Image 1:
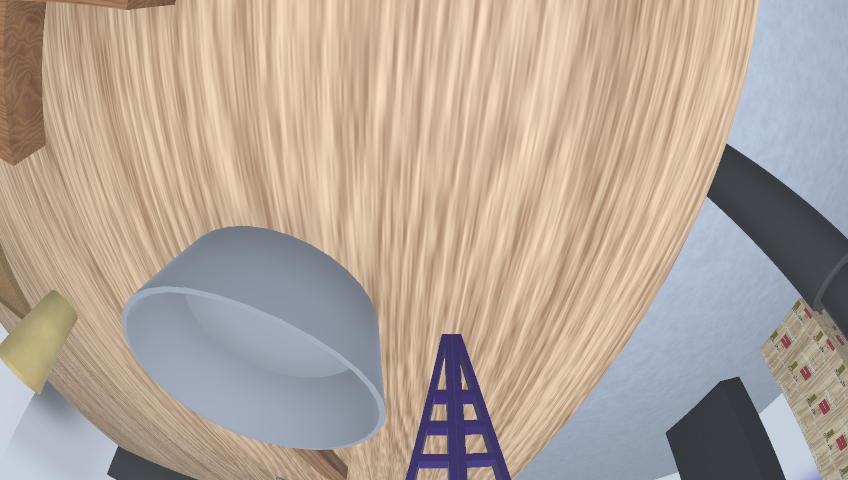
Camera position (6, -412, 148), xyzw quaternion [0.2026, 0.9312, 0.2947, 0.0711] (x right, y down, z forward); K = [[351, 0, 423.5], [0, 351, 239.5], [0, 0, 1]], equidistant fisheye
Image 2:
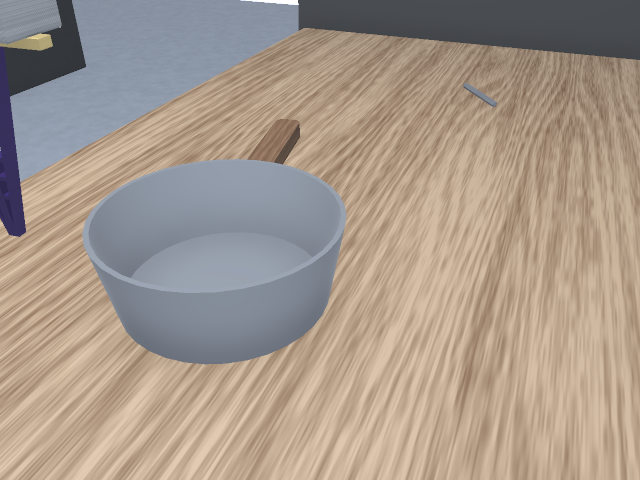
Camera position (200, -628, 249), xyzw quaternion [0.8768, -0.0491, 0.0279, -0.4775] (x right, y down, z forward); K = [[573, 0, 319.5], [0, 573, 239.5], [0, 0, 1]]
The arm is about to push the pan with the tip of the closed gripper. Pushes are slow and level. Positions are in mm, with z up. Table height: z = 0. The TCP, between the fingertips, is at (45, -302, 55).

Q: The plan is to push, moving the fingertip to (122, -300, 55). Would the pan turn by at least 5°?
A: No.

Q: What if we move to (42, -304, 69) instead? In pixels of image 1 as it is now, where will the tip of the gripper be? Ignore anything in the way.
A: (457, 361)

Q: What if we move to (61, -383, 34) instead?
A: (322, 167)

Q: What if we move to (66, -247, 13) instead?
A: (450, 344)

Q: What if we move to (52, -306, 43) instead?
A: (432, 314)

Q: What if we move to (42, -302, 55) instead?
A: (456, 336)

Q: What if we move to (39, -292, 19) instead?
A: (466, 289)

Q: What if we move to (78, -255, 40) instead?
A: (426, 377)
